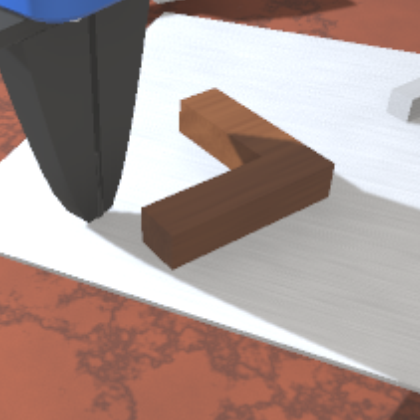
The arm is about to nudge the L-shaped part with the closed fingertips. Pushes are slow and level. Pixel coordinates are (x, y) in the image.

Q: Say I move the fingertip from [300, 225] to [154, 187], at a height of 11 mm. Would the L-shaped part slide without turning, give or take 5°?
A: No.
